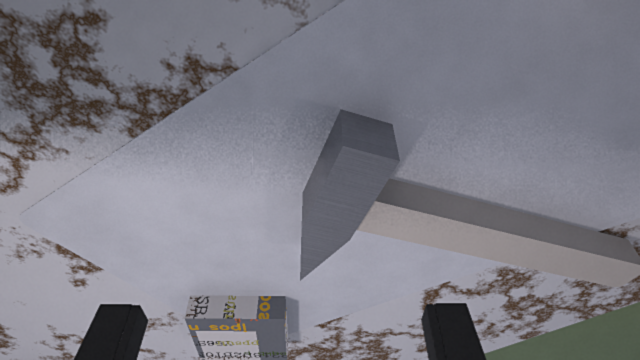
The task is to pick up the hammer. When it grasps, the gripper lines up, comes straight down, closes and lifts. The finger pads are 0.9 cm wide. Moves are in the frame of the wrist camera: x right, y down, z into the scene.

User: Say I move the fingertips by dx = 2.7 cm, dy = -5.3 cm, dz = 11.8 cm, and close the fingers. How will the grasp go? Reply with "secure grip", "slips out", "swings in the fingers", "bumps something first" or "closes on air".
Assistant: swings in the fingers
